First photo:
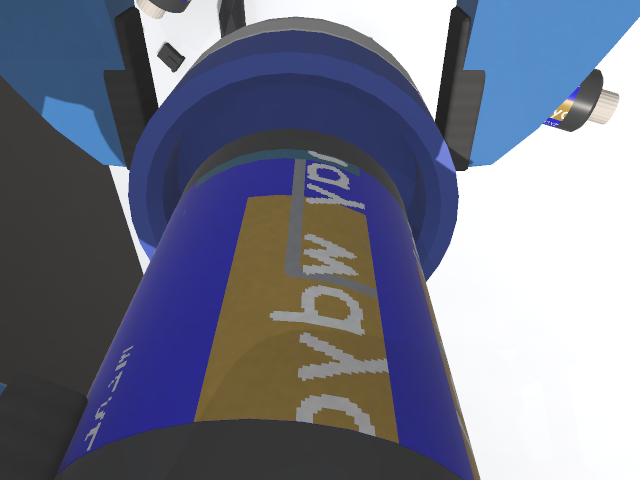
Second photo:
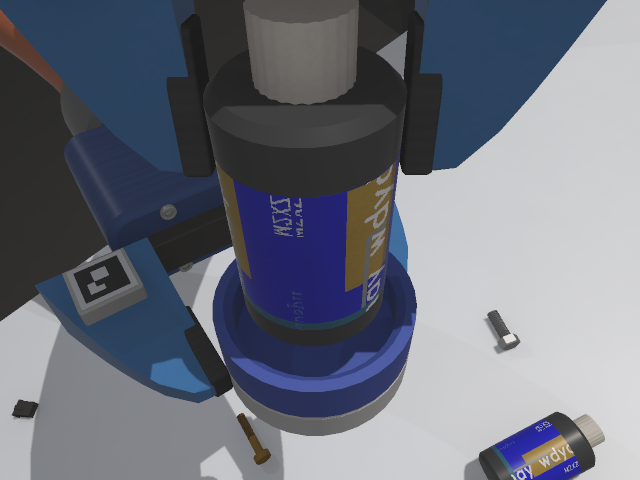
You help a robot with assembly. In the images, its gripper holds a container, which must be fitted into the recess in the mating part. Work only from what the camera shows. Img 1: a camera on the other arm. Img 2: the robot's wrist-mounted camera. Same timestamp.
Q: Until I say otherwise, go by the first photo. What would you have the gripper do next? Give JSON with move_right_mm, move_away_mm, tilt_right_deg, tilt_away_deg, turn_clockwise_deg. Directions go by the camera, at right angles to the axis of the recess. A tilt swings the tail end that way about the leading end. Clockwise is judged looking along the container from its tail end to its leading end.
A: {"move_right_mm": 0.0, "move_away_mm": 0.0, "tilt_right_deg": 0, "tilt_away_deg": 0, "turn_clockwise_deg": 0}
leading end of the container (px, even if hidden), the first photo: (293, 228)
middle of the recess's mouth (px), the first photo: (294, 220)
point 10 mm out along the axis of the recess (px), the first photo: (291, 259)
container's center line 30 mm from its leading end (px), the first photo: (280, 393)
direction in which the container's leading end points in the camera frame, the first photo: [0.00, -0.57, 0.82]
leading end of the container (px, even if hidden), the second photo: (314, 291)
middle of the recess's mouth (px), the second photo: (314, 297)
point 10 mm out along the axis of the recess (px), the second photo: (313, 271)
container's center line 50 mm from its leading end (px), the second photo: (306, 110)
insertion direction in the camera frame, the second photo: [0.02, 0.70, 0.72]
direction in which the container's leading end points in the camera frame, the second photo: [0.02, 0.70, 0.72]
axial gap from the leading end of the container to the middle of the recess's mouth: 2 mm
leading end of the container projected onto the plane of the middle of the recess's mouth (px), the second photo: (314, 297)
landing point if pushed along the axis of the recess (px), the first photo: (294, 220)
